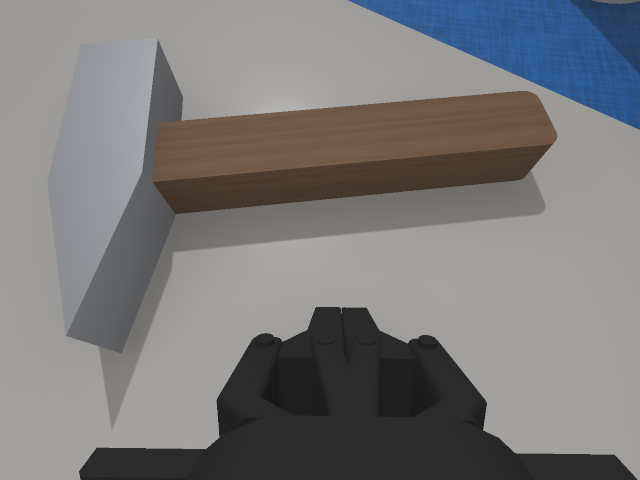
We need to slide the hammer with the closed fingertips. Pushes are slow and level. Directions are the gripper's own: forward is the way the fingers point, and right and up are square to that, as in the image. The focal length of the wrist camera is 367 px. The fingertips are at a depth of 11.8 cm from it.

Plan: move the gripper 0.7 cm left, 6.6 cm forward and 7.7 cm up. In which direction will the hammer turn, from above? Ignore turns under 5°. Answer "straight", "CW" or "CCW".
CCW

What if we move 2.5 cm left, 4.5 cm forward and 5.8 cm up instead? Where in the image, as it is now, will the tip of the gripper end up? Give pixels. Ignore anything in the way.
(276, 147)
